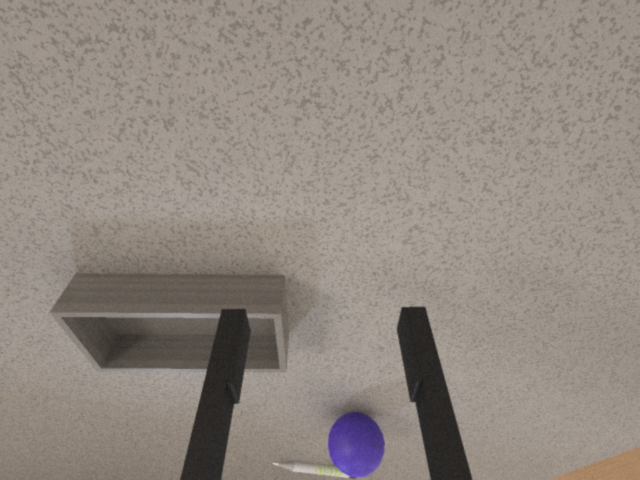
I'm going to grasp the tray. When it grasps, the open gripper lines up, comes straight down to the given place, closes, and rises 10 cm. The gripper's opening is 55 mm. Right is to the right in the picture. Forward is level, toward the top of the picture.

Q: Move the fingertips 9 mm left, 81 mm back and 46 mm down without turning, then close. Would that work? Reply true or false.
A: true

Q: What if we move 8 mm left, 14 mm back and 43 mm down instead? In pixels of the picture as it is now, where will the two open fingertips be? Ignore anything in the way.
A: (248, 262) and (362, 260)

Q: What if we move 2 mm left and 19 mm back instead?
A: (249, 347) and (386, 346)

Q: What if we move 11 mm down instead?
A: (252, 296) and (394, 294)

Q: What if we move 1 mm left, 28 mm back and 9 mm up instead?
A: (252, 379) and (389, 378)
